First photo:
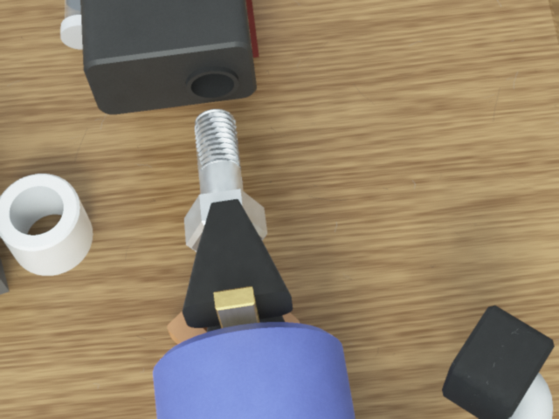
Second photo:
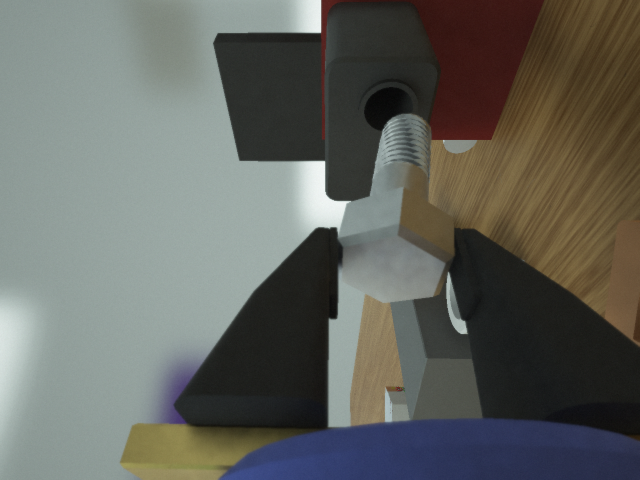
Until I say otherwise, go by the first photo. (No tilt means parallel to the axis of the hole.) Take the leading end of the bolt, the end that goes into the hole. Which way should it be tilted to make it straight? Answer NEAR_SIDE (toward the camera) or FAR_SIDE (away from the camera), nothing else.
NEAR_SIDE
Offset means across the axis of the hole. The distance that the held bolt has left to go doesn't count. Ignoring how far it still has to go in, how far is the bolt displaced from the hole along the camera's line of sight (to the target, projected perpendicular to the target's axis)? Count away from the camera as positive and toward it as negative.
+4.8 mm
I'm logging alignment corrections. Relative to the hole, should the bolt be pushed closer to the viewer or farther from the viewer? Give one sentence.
It should be pushed closer to the viewer.
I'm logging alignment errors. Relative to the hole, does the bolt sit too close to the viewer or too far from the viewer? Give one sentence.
It sits too far from the viewer.
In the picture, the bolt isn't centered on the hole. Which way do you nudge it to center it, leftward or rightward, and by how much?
Rightward, 0.7 mm
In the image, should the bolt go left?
No
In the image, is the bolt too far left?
Yes
